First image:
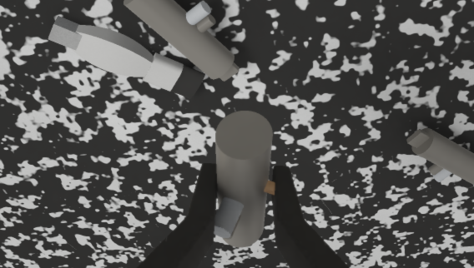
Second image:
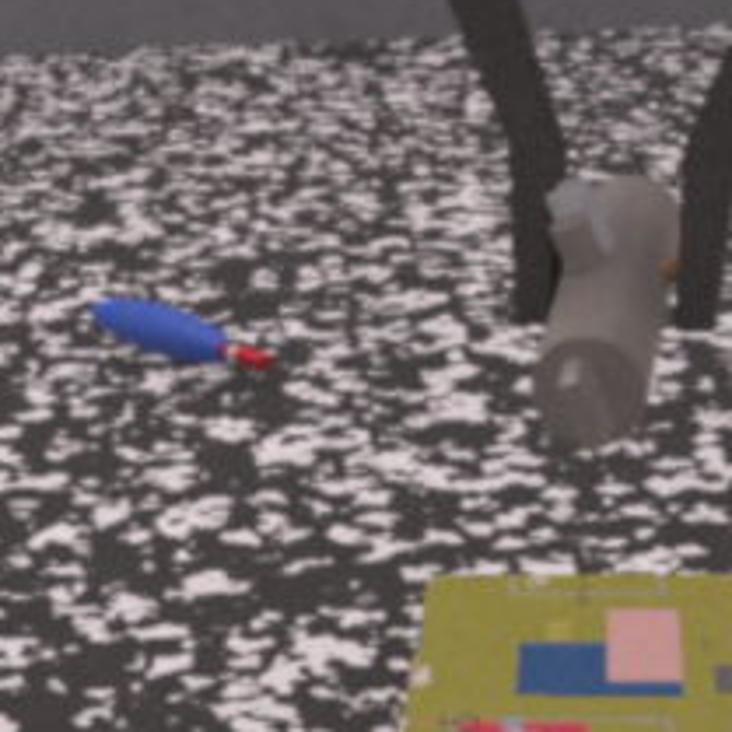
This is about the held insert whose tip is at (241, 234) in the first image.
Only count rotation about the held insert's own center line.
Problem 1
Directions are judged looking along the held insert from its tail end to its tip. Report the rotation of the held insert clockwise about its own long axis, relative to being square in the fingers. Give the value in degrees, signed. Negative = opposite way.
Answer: +21
